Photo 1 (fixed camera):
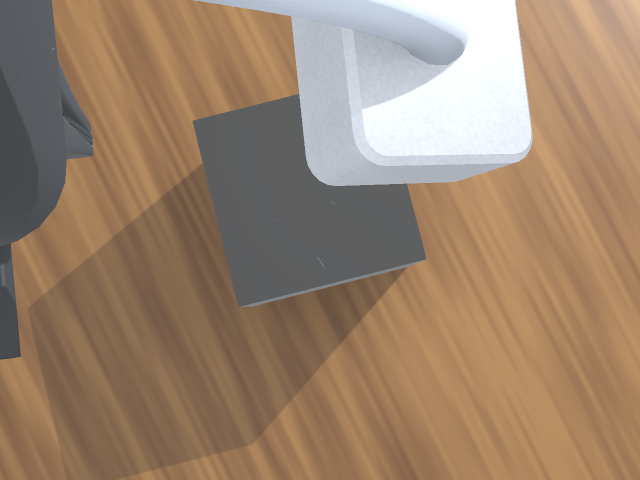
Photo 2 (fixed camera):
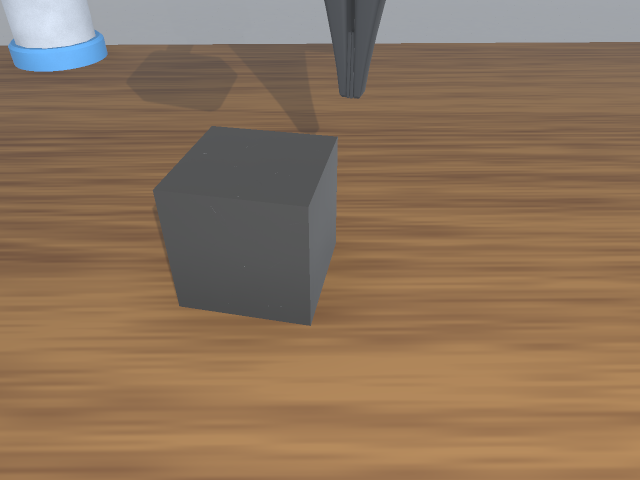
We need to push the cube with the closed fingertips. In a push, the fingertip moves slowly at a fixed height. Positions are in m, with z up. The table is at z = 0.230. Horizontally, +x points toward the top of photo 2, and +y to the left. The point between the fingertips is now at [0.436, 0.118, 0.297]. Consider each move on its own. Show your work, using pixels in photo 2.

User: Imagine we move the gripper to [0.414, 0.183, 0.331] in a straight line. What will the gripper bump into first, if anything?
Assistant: Path of the gripper's tip: [352, 95] to [205, 36]
Height above the table: 0.067 m to 0.101 m
Nothing is in the way.
Answer: Nothing

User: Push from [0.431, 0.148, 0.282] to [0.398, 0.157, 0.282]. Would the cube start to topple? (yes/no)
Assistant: Center of mass: [258, 221]
Path: [292, 127] to [270, 156]
The push is 0.052 m up, and the edge of the base is 0.030 m past the center of mass.
Tipping takes table friction over about 0.6, and most tables have less.
Answer: no

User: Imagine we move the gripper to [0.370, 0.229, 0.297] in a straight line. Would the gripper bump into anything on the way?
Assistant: Path of the gripper's tip: [352, 95] to [80, 156]
Height above the table: 0.067 m to 0.067 m
Nothing is in the way.
Answer: No
